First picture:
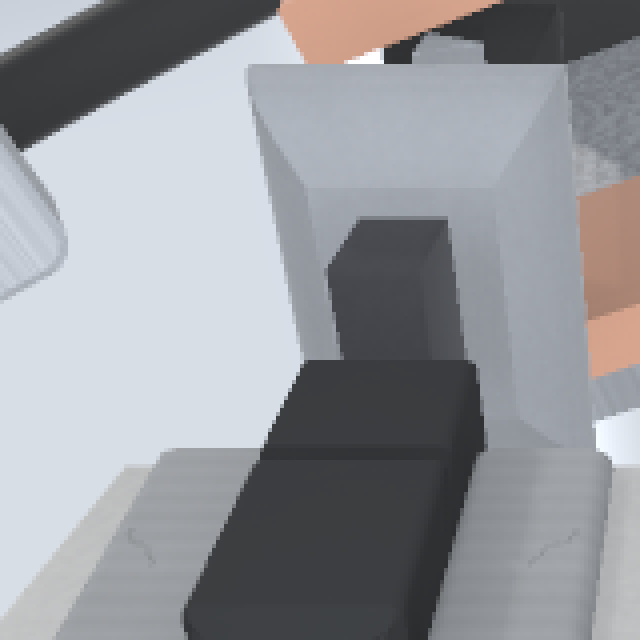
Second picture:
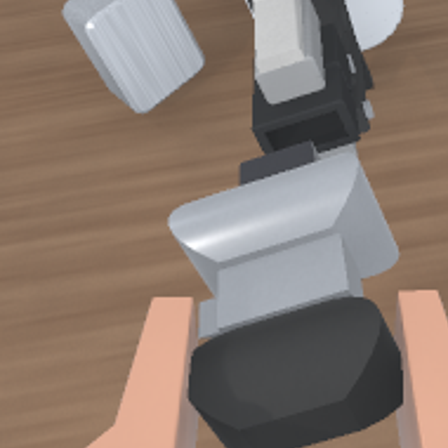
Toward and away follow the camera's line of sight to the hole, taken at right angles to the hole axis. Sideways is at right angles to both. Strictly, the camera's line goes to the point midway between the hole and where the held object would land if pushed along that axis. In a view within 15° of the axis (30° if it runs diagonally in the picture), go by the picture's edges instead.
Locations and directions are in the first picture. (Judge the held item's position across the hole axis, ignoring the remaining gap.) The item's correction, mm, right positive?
4 mm

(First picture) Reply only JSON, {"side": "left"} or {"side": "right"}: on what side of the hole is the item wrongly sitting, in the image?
{"side": "left"}

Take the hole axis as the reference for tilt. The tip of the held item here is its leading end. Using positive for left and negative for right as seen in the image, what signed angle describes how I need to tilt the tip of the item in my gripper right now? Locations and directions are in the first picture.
-2.6°

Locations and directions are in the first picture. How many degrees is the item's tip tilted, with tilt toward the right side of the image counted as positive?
-2.6°

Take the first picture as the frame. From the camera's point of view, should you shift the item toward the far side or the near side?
The far side

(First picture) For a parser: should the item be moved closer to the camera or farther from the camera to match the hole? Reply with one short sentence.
It should be moved farther from the camera.
